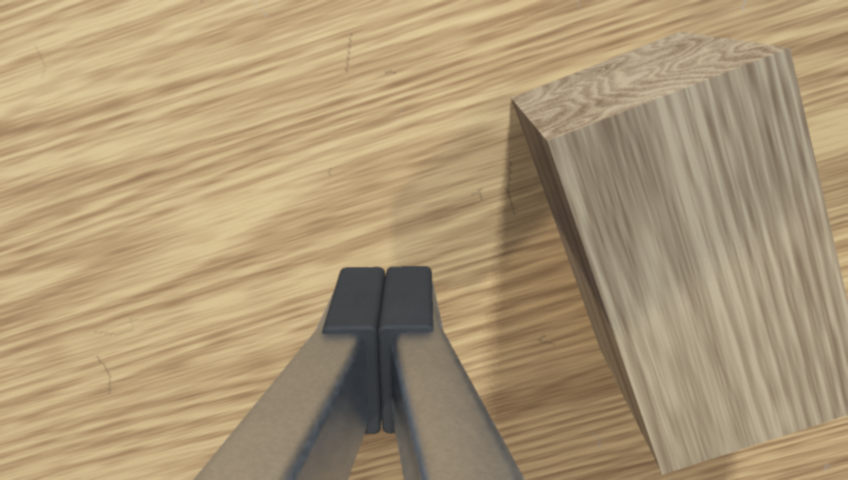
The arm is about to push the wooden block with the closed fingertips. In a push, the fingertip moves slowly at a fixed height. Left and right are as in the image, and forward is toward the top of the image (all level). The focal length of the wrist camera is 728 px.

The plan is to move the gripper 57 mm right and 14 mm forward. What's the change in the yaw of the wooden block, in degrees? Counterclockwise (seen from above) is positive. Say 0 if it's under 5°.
11

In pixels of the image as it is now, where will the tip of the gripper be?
(630, 257)

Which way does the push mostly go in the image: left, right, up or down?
right

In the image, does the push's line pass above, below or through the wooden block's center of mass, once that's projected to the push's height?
Below it

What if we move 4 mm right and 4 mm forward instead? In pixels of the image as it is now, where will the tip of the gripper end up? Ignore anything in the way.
(402, 297)
